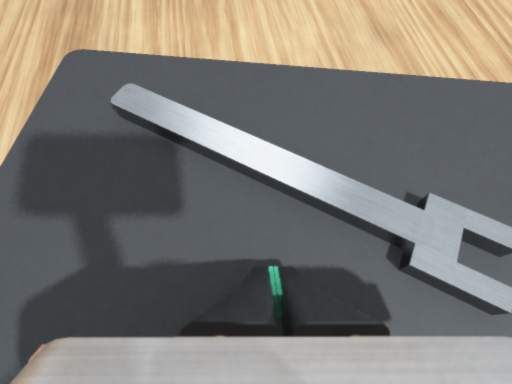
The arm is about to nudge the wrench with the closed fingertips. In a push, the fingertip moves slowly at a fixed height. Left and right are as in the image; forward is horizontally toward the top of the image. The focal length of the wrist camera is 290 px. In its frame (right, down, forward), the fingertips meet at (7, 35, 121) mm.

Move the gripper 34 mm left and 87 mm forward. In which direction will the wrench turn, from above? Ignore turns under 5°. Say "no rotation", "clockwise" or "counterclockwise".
clockwise

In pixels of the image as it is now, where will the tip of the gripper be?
(207, 115)

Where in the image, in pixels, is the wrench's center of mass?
(304, 180)

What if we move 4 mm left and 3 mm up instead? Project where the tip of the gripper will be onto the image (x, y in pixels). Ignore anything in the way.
(262, 275)
